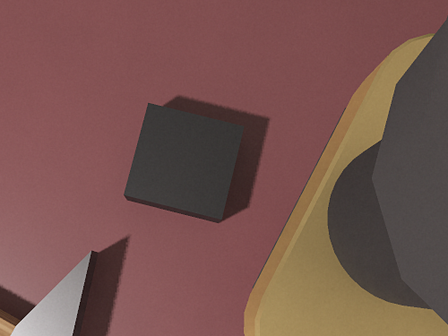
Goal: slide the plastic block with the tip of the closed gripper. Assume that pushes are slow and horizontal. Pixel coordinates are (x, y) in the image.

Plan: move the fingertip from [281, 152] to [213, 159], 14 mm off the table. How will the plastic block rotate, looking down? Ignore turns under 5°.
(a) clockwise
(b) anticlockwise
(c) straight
c
